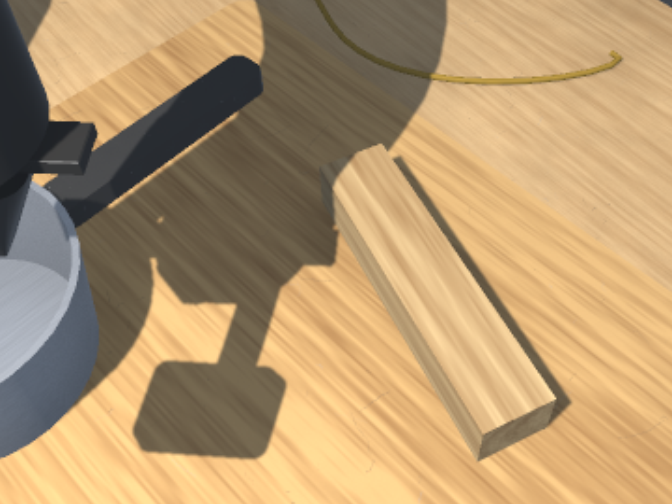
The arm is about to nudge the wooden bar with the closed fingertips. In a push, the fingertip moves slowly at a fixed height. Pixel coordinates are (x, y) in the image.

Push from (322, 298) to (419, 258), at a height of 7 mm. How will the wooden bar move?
It slides, and turns clockwise by about 30° (seen from above).
